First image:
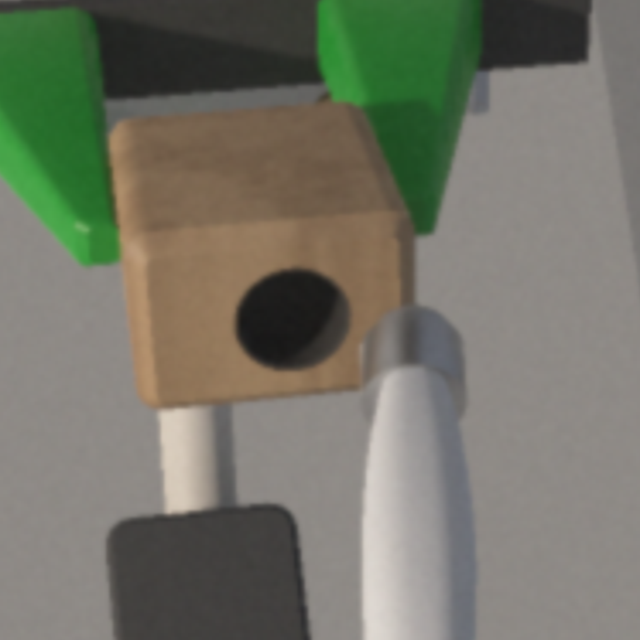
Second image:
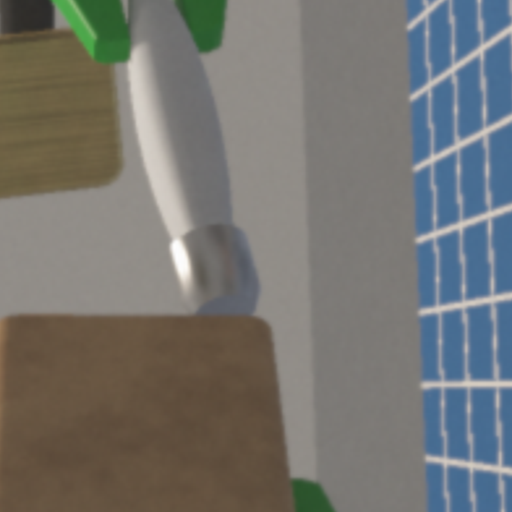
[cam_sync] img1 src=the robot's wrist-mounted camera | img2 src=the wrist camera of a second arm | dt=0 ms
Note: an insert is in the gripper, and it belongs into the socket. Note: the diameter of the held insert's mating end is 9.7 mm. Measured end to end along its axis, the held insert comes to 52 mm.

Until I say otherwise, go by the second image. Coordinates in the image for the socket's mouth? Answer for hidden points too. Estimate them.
(145, 367)

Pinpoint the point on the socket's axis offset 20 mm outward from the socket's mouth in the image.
(140, 242)

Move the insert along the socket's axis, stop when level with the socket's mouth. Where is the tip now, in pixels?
(232, 394)

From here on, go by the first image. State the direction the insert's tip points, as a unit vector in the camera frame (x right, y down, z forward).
[0.01, -0.69, 0.72]

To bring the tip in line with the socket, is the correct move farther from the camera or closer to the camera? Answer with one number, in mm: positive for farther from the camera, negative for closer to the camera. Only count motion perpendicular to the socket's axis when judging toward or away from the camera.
1.7

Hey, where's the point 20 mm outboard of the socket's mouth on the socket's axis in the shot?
(321, 424)

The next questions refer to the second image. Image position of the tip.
(225, 312)

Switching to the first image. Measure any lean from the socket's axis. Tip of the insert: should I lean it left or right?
Left.

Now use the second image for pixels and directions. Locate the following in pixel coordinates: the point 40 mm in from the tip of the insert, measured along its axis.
(160, 60)

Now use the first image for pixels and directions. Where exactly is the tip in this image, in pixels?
(412, 335)

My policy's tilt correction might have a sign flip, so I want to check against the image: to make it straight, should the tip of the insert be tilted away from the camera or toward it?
The tip should be tilted away from the camera.

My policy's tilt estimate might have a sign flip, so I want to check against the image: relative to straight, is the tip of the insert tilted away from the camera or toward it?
The tip is tilted toward the camera.

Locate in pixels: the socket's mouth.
(293, 320)

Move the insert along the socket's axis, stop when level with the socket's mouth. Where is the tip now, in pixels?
(388, 274)

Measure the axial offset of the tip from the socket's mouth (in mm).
12.7 mm

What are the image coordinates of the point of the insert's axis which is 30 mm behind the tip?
(418, 575)

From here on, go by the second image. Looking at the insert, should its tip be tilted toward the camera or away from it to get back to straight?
toward

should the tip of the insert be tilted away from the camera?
no
